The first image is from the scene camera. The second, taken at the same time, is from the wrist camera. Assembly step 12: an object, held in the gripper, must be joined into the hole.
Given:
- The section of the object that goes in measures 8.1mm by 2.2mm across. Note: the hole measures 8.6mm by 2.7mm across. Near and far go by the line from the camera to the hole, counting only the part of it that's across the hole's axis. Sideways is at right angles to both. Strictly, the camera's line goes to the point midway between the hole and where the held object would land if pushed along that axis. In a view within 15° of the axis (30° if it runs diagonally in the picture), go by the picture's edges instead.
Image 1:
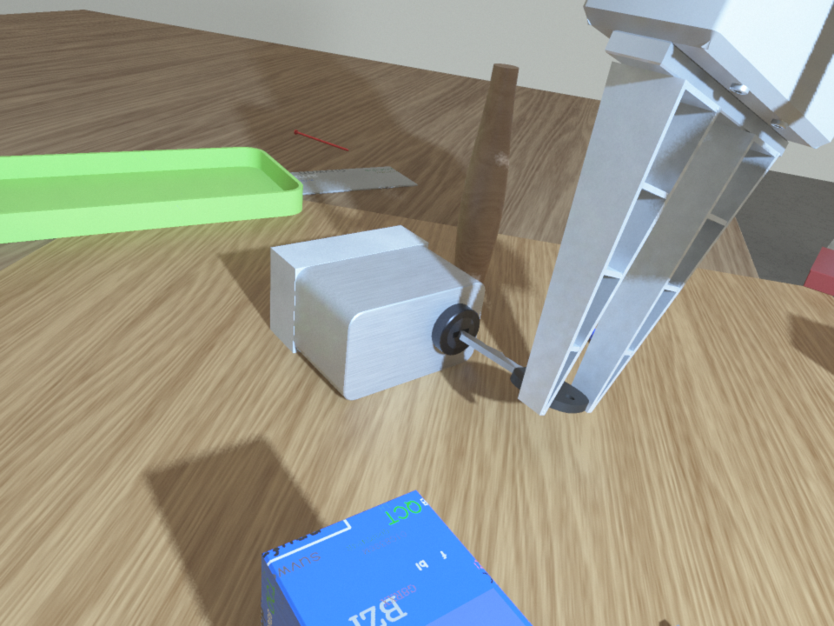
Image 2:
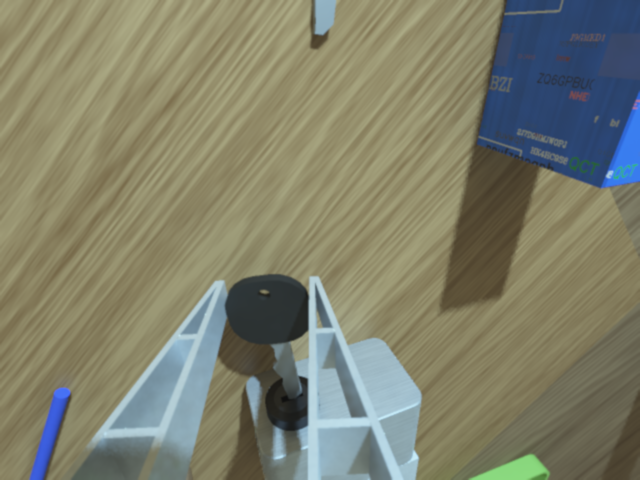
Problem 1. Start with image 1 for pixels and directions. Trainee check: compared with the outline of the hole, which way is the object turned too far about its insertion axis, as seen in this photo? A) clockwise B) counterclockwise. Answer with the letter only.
A

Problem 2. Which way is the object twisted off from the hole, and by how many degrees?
Clockwise, 19.1°

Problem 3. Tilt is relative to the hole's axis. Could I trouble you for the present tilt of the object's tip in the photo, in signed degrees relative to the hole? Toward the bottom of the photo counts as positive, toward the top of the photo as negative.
+3.3°

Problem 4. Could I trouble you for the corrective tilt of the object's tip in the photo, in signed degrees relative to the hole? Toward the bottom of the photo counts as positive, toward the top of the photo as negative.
-3.3°

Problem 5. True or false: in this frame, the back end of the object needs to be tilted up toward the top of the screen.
False

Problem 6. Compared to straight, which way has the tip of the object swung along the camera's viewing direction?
Toward the camera

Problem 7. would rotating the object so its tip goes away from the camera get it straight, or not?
yes
